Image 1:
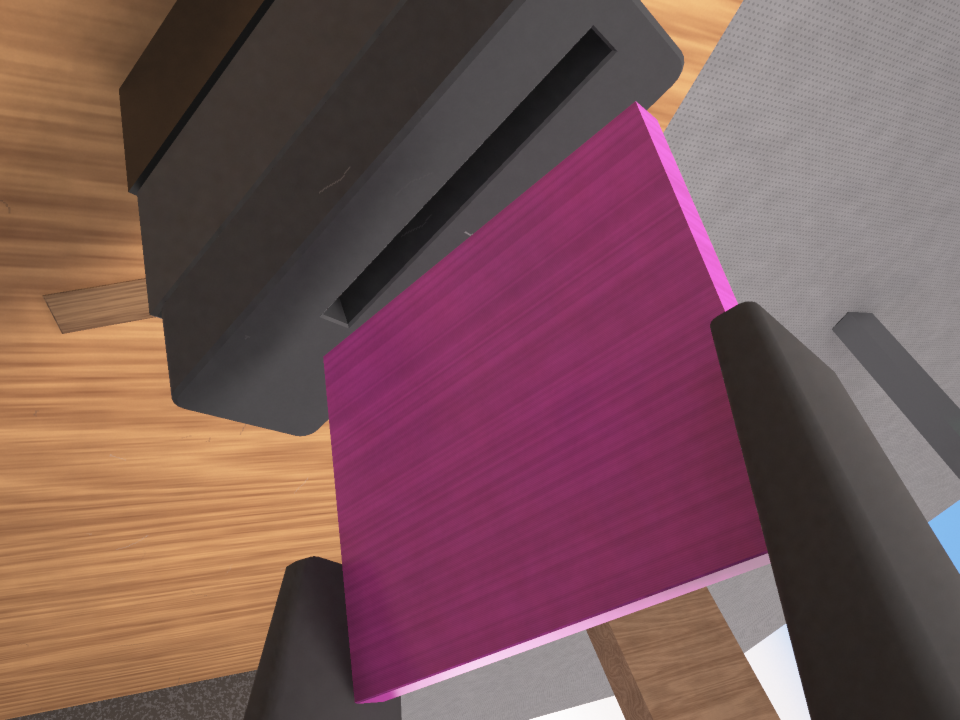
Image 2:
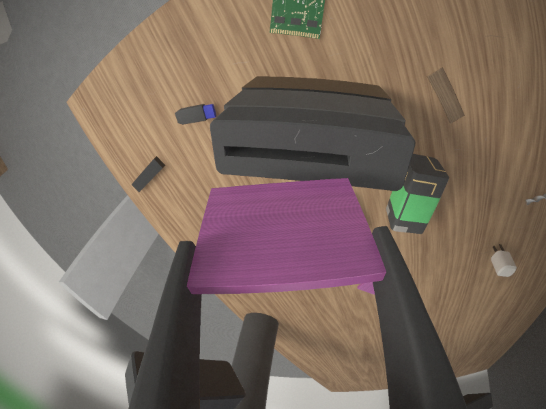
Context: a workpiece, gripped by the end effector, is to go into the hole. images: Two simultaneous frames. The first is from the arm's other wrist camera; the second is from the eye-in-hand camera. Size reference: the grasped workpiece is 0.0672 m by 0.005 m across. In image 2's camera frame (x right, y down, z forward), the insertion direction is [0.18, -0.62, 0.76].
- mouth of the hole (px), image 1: (455, 195)
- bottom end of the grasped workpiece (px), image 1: (465, 254)
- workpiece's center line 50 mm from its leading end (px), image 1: (538, 583)
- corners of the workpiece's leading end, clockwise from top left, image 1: (323, 355), (635, 99), (656, 118), (346, 362)
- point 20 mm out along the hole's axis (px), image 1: (495, 272)
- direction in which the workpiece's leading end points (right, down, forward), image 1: [-0.18, -0.85, 0.50]
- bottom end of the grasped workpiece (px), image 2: (279, 186)
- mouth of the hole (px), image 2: (285, 155)
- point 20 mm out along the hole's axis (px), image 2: (279, 175)
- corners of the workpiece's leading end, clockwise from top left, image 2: (211, 188), (347, 177), (346, 186), (213, 196)
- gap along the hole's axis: 19.6 mm
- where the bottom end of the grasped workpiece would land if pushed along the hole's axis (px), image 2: (285, 166)
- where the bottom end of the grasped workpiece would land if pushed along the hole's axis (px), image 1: (427, 177)
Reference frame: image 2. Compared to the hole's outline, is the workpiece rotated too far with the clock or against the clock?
against
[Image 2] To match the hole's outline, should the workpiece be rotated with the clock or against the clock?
with
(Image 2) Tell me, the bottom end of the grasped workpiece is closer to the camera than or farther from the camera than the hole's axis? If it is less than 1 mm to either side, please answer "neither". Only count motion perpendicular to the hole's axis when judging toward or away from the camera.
farther
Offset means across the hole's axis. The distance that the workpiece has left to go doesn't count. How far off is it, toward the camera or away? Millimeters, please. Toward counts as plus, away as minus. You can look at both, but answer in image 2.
-6.7 mm
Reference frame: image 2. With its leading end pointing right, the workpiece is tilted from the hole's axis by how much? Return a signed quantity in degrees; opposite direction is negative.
-11
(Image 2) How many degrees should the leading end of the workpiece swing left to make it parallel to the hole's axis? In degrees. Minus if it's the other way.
-11
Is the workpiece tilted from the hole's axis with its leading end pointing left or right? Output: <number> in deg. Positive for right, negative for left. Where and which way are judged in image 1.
+11
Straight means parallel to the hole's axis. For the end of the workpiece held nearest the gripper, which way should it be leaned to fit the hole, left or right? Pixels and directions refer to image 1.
right
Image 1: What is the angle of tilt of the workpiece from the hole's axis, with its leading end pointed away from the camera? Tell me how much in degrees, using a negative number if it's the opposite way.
-5
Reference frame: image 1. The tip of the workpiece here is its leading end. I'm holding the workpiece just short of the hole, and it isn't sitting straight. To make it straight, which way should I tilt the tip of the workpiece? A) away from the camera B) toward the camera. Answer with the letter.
A
